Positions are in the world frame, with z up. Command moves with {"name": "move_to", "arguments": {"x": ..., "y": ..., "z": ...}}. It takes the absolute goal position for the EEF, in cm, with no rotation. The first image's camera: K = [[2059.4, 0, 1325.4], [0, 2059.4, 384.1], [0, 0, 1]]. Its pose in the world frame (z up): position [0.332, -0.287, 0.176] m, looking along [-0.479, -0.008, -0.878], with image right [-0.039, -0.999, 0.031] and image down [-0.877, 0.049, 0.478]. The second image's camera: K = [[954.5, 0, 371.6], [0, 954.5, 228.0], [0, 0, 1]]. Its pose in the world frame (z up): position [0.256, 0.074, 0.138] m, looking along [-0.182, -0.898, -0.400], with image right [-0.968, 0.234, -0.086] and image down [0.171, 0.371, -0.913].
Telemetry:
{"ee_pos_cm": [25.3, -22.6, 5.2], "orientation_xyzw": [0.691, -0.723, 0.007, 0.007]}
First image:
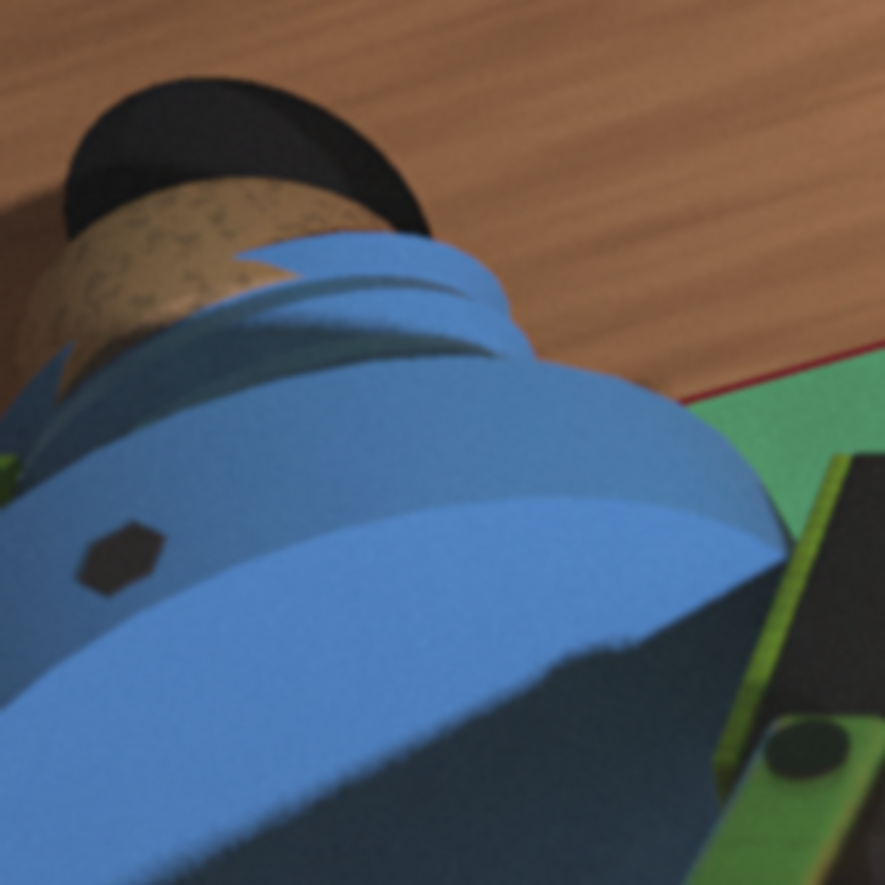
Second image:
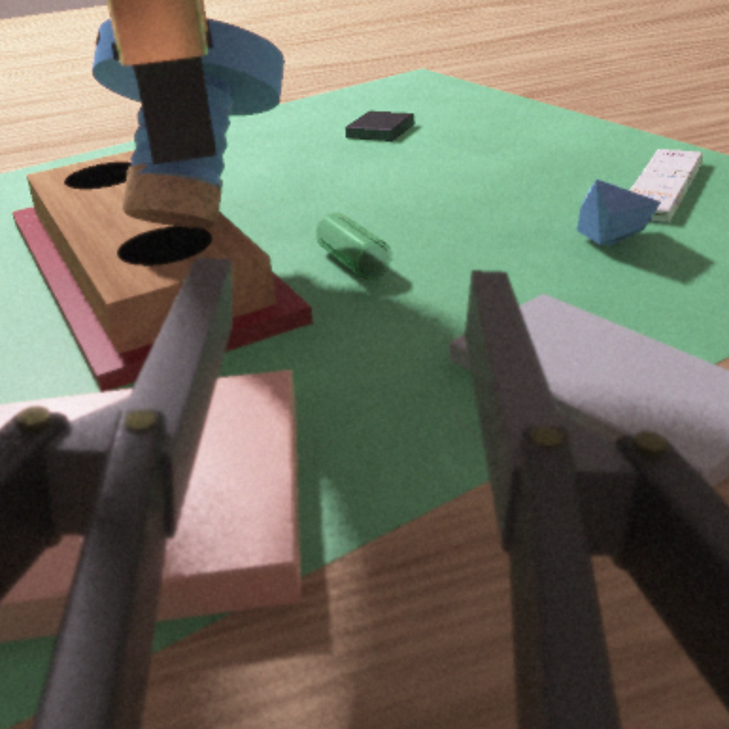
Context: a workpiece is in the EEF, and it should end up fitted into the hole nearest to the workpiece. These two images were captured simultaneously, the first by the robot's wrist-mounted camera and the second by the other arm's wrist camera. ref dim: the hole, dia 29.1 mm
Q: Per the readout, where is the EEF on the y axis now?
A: -22.6 cm
